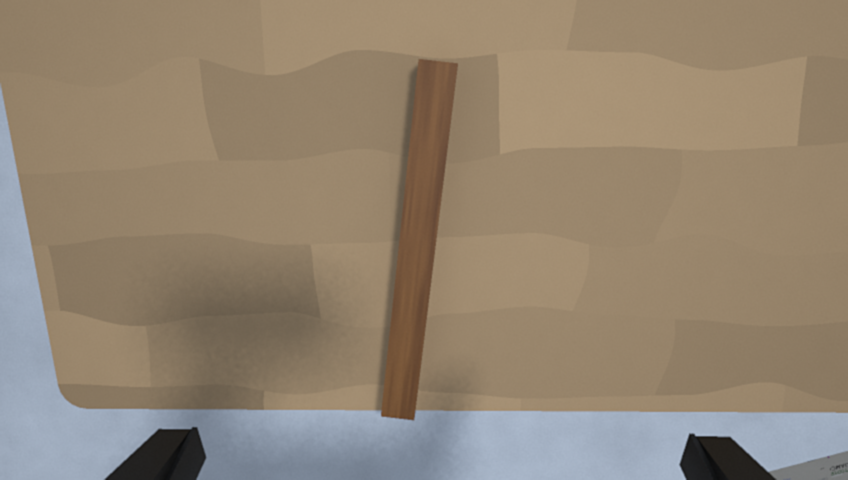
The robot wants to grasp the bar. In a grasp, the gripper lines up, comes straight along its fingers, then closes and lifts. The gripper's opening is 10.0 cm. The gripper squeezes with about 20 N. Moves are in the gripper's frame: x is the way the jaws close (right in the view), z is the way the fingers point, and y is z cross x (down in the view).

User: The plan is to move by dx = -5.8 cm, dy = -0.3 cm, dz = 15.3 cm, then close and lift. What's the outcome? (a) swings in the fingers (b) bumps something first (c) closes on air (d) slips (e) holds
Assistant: b
